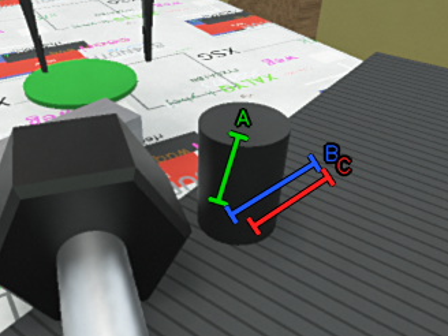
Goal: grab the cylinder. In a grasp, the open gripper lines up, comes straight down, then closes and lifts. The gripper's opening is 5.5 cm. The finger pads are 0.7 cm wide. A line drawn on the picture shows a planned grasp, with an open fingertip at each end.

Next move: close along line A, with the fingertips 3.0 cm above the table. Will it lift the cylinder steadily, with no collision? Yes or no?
Yes
